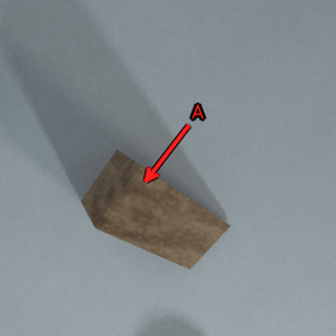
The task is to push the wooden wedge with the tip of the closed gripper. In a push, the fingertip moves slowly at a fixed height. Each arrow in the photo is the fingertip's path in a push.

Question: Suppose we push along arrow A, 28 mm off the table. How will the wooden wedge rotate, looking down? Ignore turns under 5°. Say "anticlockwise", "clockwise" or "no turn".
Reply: anticlockwise
